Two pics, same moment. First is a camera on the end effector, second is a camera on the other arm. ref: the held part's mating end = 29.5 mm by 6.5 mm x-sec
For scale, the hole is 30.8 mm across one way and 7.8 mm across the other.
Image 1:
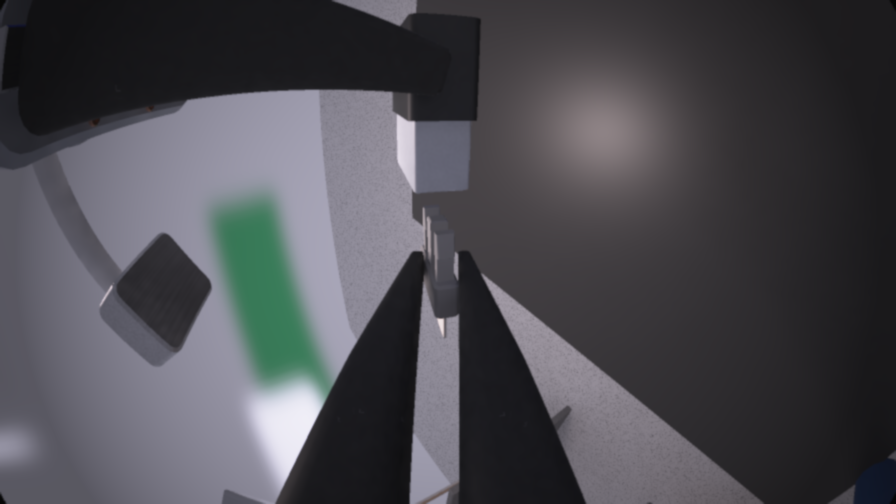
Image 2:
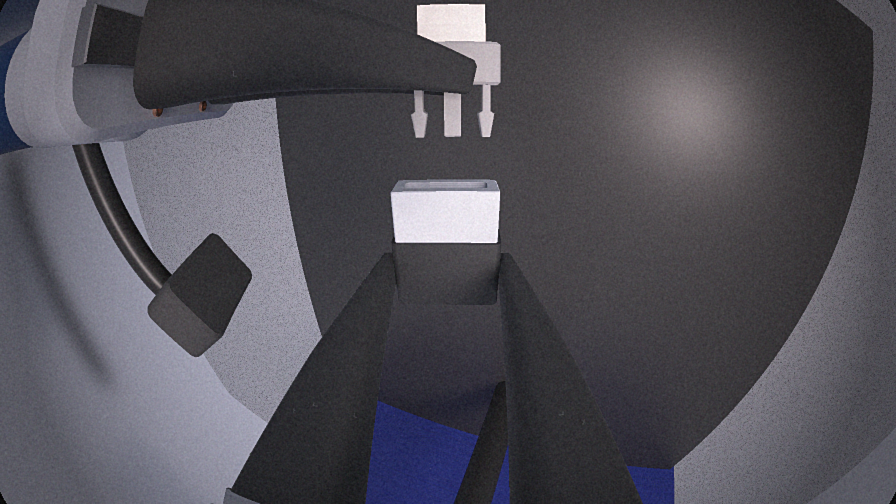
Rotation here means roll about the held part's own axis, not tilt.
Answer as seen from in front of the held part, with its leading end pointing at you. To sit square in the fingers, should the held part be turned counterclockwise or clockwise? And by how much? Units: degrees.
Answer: Clockwise, 14.6°
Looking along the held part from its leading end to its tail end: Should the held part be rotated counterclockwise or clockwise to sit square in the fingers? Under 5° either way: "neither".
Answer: Clockwise
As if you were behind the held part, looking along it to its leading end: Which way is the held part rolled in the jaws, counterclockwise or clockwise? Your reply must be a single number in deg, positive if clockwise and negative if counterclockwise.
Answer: 14.6
